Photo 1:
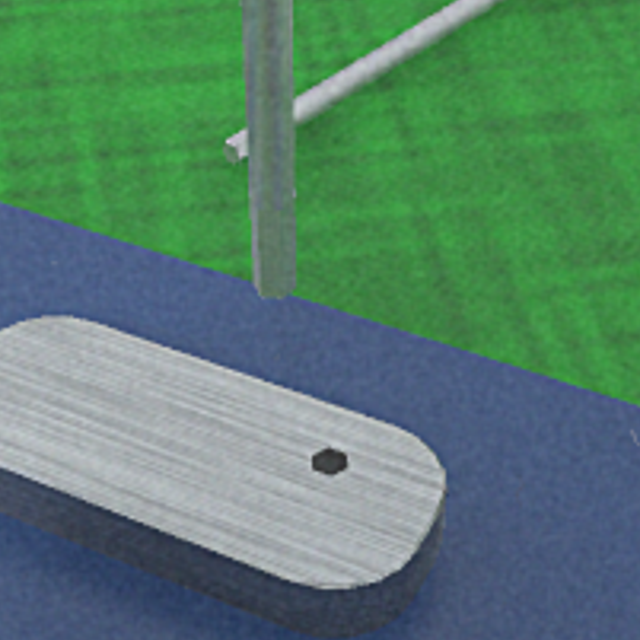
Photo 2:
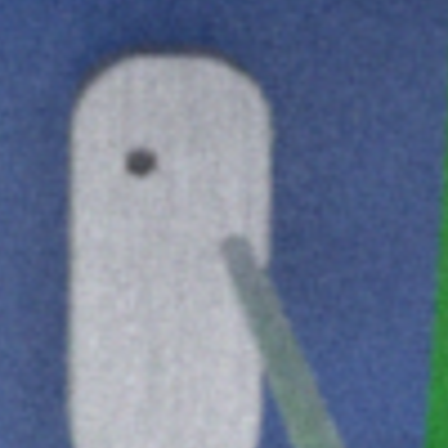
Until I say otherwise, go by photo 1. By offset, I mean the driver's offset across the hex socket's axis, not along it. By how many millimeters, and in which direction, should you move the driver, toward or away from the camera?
6.5 mm away from the camera
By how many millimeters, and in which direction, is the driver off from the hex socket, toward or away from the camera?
6.5 mm toward the camera
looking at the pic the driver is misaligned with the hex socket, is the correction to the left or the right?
to the right
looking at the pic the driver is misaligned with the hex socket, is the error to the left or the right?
to the left
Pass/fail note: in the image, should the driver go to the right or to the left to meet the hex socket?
To the right
